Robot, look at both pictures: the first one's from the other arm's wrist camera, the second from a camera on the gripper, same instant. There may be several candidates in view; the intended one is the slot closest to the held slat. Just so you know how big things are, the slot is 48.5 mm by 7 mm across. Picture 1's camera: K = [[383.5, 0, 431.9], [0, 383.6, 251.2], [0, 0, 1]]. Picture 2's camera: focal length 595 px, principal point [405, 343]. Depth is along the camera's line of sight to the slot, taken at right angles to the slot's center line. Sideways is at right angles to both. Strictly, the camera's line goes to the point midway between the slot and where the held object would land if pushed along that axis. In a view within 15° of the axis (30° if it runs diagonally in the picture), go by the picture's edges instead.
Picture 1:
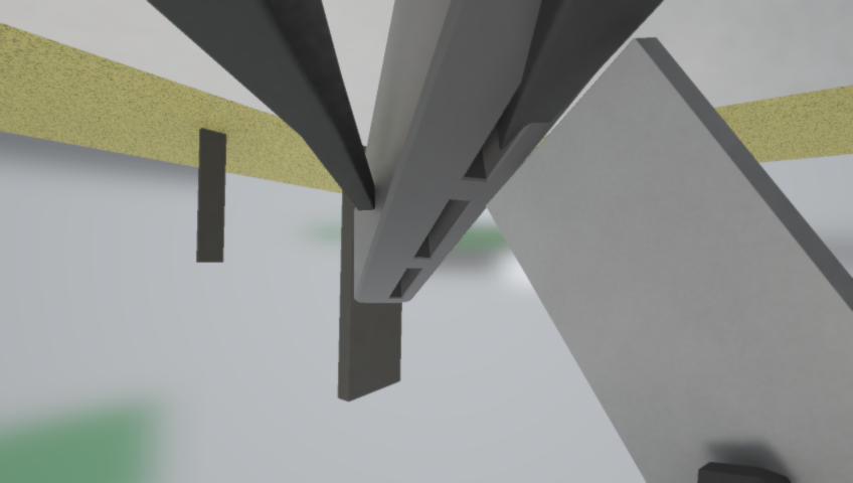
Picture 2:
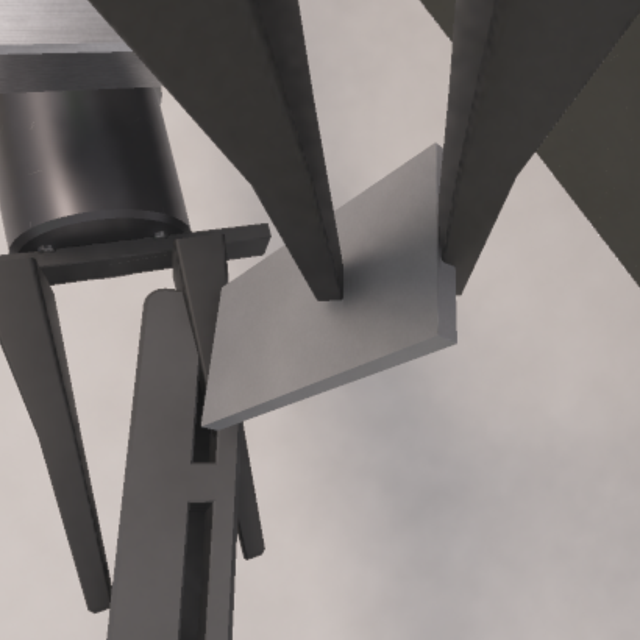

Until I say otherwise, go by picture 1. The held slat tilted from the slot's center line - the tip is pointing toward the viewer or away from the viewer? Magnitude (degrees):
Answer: toward, 14 degrees

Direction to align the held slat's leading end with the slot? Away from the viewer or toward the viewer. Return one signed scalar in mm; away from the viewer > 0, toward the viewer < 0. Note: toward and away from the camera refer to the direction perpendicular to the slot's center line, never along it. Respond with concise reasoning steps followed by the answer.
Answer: Picture 1: tip at [549, 141], slot at [514, 121]
Picture 2: tip at [219, 356], slot at [209, 388]
Let g be the gap along the axis, d the offset away from picture 1's camera, and s the offset to the right in picture 1
s ≈ 6.1 mm
In picture 1 it looks 5.5 mm out along the axis: 0.78 g + 0.63 d - 0.03 s = 5.5
In picture 2 it looks 10.6 mm out along the axis: 0.27 g - 0.65 d + 0.71 s = 10.6
Solving: g = 11.3 mm, d = -5.0 mm
Answer: 5.0

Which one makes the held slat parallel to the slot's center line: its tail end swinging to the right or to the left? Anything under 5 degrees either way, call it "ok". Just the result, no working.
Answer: left

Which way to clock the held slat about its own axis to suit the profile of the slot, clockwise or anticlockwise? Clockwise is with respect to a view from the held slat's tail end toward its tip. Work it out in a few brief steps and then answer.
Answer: Across its tip, its midline runs from [493, 202] to [645, 36]
Matched to the slot, that would run from [499, 200] to [636, 37]
So it's rolled about 5° clockwise
Answer: anticlockwise
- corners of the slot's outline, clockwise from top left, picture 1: [562, 21], [596, 29], [486, 181], [463, 178]
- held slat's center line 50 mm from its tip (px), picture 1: [704, 374]
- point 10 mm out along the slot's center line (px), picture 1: [522, 157]
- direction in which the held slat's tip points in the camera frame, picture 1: [-0.45, -0.86, 0.24]
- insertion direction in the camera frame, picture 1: [-0.07, -0.92, 0.38]
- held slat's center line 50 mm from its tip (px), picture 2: [313, 306]
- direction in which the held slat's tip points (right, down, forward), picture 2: [-0.70, 0.27, 0.66]
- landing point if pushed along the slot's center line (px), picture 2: [217, 366]
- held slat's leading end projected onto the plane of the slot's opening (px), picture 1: [539, 98]

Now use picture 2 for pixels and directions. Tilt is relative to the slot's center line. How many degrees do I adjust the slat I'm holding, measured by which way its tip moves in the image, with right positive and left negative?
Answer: 23°
